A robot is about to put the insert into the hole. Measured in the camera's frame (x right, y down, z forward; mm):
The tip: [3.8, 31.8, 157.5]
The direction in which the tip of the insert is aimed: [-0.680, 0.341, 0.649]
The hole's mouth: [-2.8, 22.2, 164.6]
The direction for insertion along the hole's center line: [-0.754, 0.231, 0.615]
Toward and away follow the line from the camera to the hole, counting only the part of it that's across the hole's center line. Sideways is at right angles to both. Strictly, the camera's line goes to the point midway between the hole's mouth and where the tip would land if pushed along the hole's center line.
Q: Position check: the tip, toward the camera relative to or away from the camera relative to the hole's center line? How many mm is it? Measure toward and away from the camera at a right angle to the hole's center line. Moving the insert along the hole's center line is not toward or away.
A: toward, 1.0 mm
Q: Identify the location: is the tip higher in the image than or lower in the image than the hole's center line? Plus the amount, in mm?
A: lower, 11.7 mm
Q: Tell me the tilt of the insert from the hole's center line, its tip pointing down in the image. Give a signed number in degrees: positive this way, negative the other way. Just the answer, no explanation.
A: +6
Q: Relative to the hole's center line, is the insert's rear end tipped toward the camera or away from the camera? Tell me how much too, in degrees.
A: toward, 4°
